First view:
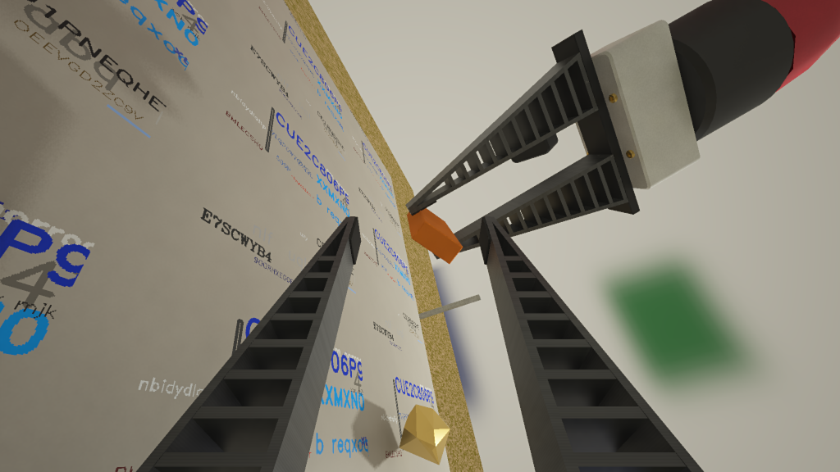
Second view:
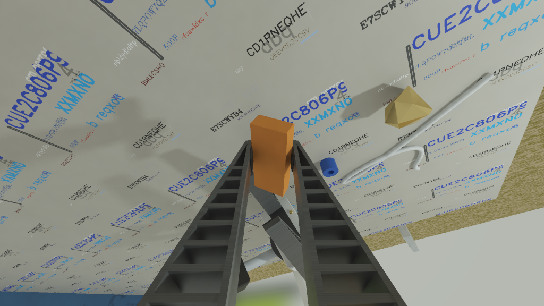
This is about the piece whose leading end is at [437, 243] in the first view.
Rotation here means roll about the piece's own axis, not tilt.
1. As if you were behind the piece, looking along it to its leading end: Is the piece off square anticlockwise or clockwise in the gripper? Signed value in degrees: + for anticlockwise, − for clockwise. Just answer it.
-25.5
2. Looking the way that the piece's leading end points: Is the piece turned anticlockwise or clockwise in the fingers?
clockwise
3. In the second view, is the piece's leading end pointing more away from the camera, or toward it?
away
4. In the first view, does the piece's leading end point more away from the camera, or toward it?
toward
